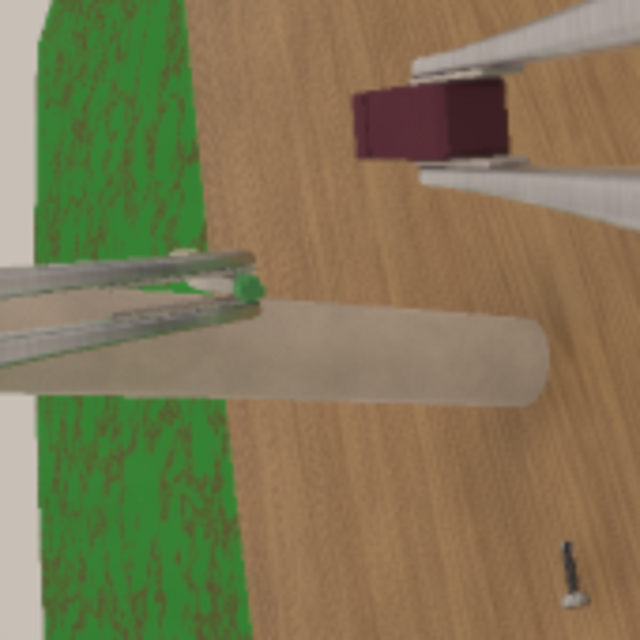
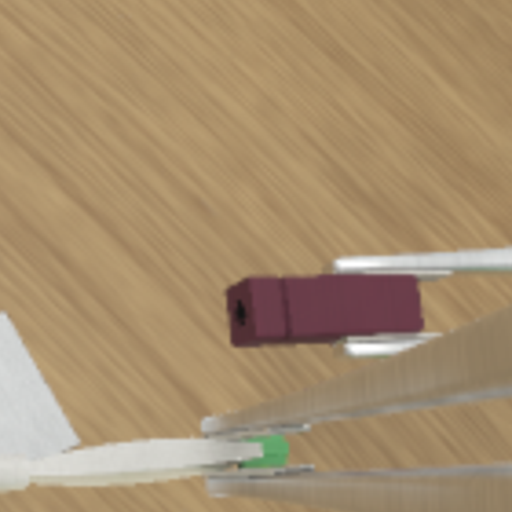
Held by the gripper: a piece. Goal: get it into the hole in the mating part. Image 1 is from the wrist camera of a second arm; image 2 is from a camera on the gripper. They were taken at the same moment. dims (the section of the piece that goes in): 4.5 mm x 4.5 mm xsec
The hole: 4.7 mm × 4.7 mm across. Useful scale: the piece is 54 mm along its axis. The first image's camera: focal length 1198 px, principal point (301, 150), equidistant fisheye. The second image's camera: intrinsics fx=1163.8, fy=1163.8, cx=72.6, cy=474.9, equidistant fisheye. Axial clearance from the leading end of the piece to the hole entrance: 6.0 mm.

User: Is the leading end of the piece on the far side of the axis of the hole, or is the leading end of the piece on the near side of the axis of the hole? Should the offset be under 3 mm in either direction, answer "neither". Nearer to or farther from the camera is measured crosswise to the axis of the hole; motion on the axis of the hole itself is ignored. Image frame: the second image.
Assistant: near side
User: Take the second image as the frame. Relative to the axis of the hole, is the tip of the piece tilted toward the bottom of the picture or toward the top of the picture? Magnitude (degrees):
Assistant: 0 deg
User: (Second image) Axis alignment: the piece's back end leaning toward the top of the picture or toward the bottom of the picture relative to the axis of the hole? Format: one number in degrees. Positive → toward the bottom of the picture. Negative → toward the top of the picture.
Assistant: 0
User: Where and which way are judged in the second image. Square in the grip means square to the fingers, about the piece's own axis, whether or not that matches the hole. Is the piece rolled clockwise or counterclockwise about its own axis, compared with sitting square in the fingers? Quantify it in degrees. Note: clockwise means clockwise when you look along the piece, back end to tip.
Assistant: Can't tell exactly from this view: probably between 0 deg and 35 deg counterclockwise. A closer look or another angle would help.
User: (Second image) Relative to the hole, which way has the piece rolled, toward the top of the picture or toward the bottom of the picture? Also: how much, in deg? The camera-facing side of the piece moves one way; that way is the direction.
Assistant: Hard to tell from this view: somewhere between 22 deg up and 14 deg down. I'd look again from closer, or from another side.
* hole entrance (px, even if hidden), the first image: (385, 124)
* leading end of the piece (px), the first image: (252, 290)
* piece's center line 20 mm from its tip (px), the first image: (224, 278)
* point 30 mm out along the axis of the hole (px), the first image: (330, 128)
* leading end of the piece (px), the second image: (282, 450)
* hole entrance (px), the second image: (240, 313)
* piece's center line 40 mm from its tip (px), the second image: (35, 471)
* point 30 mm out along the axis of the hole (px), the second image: (78, 320)
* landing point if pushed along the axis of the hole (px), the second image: (316, 447)
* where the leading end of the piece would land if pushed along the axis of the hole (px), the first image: (261, 294)
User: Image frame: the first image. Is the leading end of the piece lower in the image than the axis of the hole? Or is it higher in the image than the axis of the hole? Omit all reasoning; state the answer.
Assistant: lower
